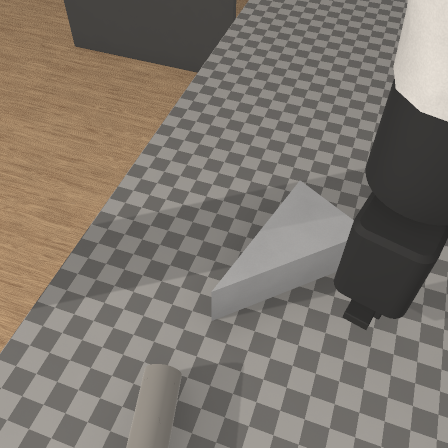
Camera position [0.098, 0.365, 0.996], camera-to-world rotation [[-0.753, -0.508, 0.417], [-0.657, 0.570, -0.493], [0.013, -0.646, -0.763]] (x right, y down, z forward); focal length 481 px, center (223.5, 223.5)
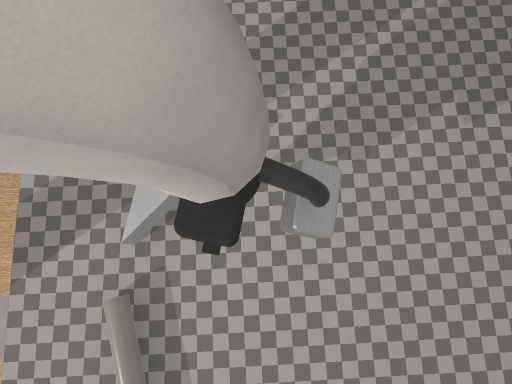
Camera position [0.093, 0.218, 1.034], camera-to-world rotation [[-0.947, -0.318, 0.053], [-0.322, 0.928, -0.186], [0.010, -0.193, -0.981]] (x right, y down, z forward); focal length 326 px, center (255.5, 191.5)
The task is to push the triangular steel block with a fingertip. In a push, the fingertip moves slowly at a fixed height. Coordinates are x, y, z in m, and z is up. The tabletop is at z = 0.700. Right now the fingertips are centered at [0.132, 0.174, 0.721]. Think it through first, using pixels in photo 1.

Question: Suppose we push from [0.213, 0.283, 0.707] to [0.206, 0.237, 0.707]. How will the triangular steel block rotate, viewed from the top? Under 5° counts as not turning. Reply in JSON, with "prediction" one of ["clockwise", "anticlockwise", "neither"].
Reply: Center of mass: [293, 247]
Path: [166, 351] to [222, 309]
Looking along the push, its line passes 0.001 m right of the center of mass.
That leaves almost no lever to turn it.
Answer: {"prediction": "neither"}
